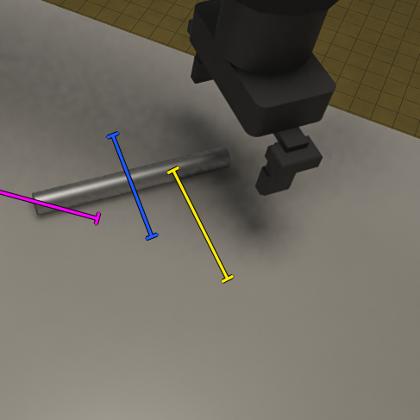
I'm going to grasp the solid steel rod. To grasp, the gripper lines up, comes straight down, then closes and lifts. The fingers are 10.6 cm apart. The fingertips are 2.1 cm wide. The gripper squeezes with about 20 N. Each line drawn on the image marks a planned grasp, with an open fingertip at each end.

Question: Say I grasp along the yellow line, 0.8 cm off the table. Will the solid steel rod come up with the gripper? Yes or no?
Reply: No
